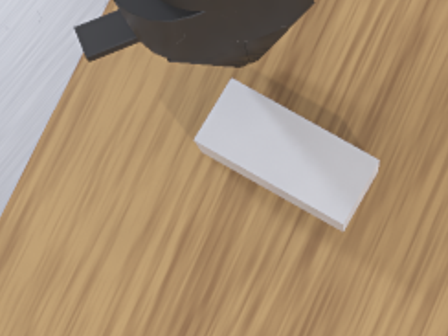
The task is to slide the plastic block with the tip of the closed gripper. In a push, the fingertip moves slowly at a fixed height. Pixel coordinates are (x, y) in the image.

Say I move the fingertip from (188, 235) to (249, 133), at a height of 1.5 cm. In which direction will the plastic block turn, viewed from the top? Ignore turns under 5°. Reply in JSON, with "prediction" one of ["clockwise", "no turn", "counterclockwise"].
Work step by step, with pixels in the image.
In the image, it goes mostly up.
The center of mass is at (288, 156).
The push's line passes left of the center of mass.
Pushing up, left of the center of mass, turns it clockwise.
Answer: {"prediction": "clockwise"}
